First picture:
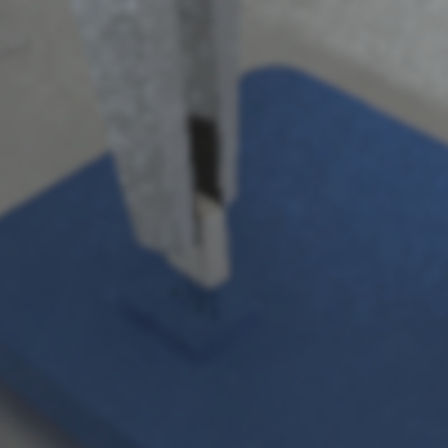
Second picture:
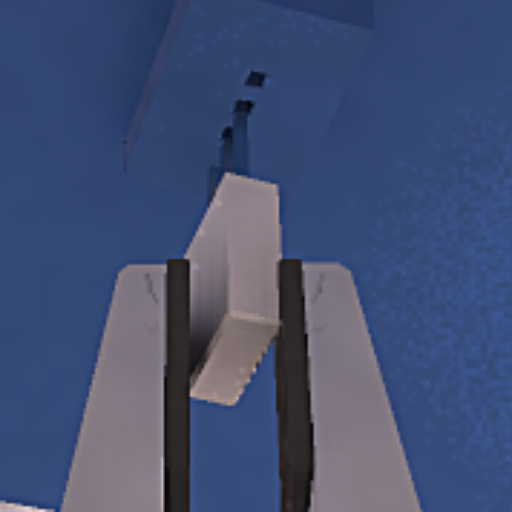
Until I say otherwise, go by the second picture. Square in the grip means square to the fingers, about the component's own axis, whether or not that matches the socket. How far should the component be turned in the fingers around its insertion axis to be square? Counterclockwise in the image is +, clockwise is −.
19°

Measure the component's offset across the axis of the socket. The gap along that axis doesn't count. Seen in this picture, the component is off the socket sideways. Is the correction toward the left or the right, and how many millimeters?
Toward the right, 1.2 mm

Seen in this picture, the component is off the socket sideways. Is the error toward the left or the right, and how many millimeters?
Toward the left, 1.2 mm

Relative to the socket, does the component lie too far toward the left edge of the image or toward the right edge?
It lies too far toward the left edge.

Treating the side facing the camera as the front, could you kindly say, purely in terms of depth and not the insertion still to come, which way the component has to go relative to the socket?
Toward the front

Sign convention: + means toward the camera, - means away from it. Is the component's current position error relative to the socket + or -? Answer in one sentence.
The error is -.
